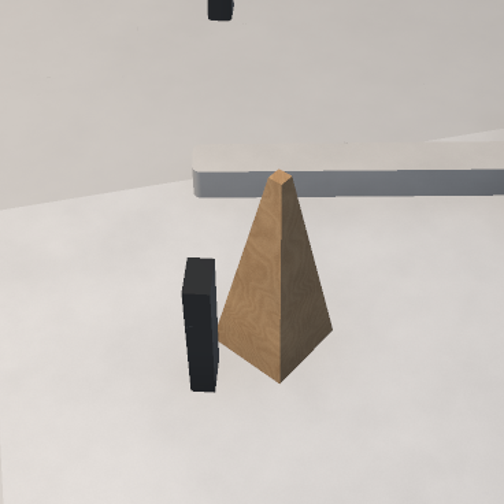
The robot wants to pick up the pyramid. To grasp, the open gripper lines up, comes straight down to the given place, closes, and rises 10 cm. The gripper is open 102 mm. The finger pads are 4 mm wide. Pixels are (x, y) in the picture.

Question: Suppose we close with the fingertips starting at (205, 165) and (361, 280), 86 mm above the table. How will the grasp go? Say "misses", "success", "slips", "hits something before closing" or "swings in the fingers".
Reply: success
